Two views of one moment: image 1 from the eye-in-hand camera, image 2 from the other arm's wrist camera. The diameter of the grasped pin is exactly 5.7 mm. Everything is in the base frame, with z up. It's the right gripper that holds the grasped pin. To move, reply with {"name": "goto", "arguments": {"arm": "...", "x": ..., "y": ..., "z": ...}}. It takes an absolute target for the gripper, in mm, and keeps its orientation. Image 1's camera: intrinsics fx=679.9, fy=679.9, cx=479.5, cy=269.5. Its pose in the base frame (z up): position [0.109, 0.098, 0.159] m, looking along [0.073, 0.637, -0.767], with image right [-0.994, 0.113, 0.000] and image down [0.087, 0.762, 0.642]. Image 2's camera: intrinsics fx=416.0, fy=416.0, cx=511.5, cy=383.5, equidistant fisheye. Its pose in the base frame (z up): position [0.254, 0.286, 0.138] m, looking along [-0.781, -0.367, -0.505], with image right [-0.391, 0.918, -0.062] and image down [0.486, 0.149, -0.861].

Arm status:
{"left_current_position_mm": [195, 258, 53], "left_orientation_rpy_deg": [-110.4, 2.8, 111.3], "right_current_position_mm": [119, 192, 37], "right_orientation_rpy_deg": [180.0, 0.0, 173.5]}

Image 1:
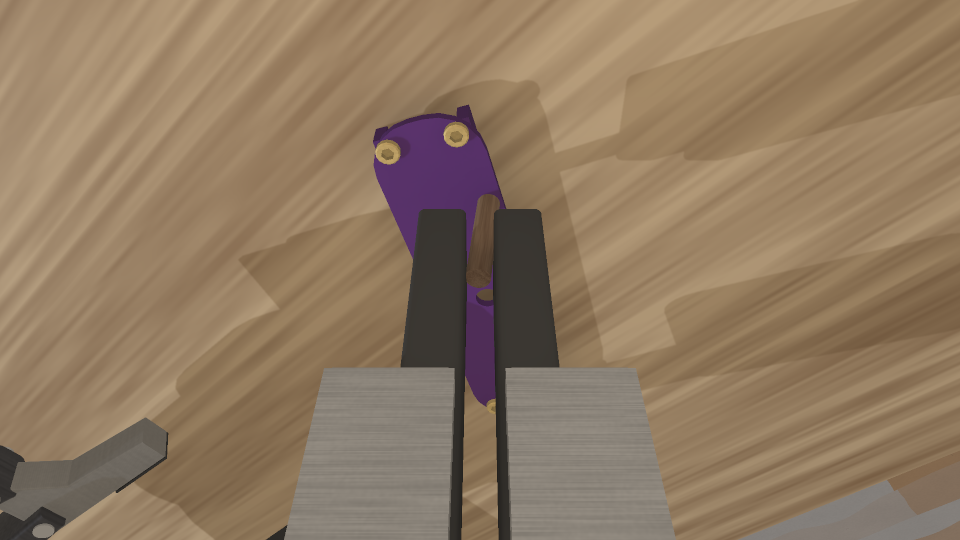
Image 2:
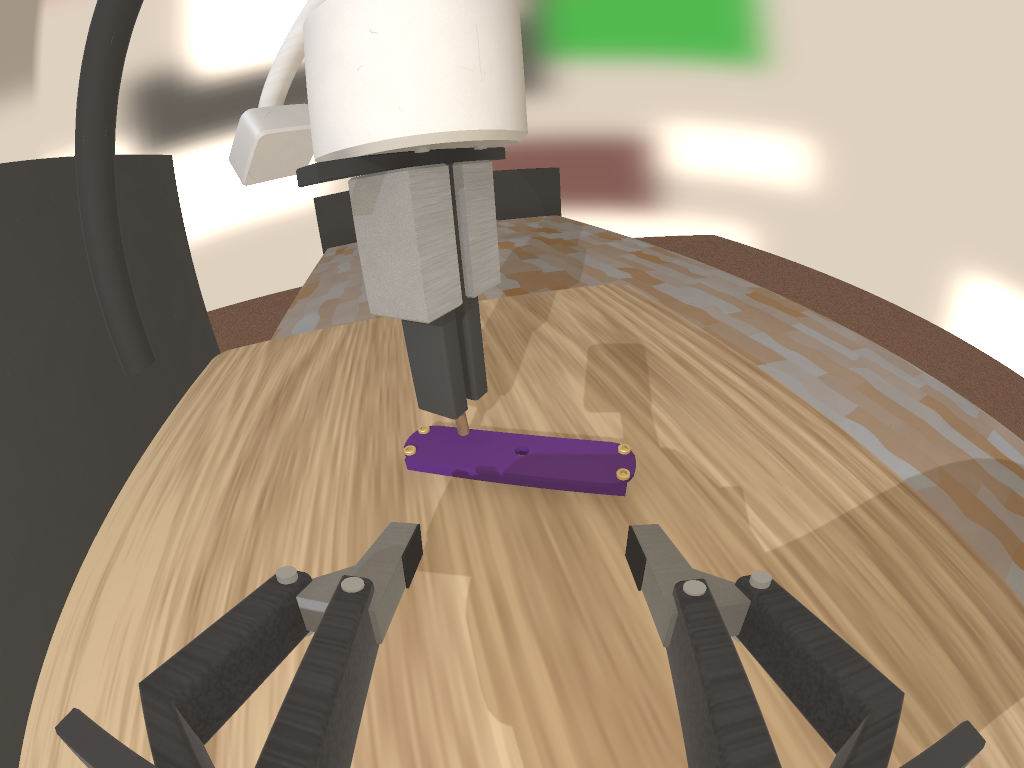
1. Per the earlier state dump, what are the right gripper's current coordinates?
[119, 192, 37]
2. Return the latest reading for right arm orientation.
[180.0, 0.0, 173.5]
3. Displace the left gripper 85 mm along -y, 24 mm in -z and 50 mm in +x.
{"name": "goto", "arguments": {"arm": "left", "x": 245, "y": 173, "z": 29}}
